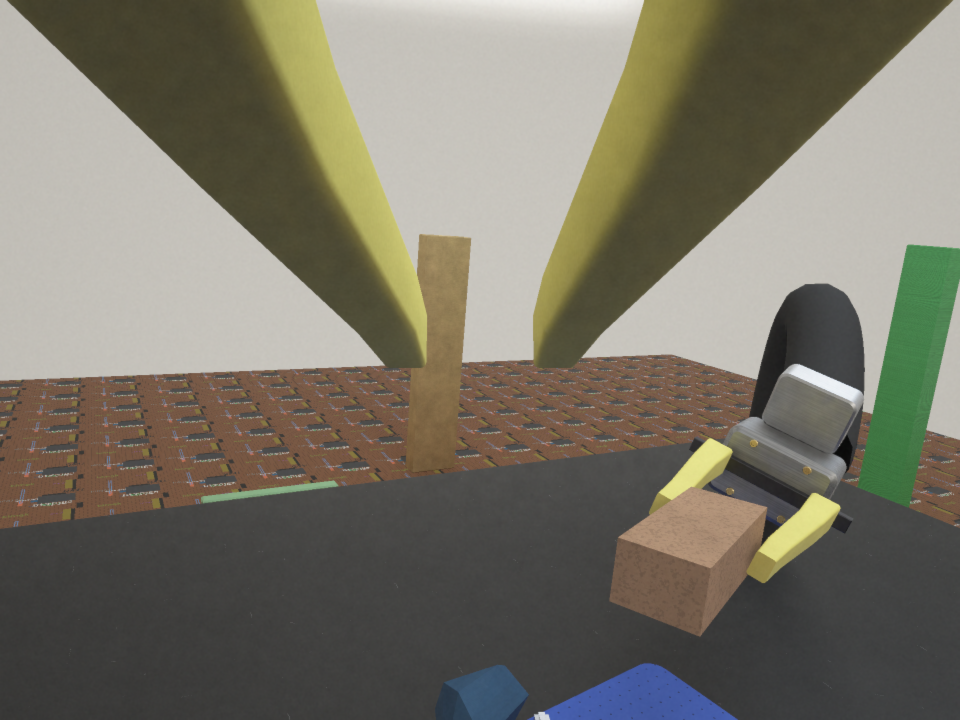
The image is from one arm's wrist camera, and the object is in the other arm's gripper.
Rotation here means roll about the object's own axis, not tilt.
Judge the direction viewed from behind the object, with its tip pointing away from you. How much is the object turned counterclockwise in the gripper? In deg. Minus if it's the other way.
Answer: -15.5
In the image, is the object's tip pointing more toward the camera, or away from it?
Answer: Toward
